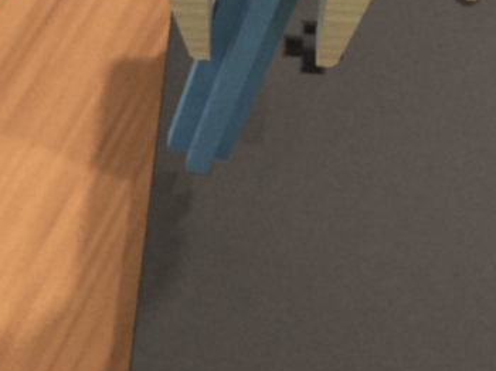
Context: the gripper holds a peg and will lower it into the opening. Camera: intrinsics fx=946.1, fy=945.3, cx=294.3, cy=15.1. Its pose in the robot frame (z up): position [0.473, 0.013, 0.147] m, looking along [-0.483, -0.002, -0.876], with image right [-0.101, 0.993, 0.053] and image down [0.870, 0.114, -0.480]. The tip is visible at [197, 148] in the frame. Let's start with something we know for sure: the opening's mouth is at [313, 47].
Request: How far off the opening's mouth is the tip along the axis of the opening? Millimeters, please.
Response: 8.4 mm

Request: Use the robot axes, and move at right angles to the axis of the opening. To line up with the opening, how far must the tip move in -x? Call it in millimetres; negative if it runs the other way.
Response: 21.0

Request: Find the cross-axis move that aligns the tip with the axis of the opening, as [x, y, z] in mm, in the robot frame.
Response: [-21.0, 13.9, 0.0]

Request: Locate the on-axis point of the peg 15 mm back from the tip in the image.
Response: [225, 76]

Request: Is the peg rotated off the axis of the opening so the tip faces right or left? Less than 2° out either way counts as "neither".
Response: left

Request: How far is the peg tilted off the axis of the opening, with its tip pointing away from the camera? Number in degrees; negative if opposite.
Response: -16

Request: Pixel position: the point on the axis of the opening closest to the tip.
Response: [317, 20]

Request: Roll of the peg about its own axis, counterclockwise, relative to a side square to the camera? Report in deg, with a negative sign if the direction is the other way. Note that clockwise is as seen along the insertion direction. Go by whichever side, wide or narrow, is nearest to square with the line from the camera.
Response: 14

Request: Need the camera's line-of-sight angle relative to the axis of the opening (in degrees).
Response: 27°

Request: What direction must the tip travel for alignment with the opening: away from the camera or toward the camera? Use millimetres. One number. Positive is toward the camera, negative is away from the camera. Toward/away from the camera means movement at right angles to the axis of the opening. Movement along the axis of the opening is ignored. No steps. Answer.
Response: -19.9

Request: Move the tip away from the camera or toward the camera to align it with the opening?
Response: away

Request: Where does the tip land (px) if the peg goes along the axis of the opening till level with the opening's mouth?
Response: [199, 170]

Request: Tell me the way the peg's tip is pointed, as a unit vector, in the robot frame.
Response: [0.28, -0.22, -0.93]

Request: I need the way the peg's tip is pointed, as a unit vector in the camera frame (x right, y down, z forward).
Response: [-0.30, 0.67, 0.68]
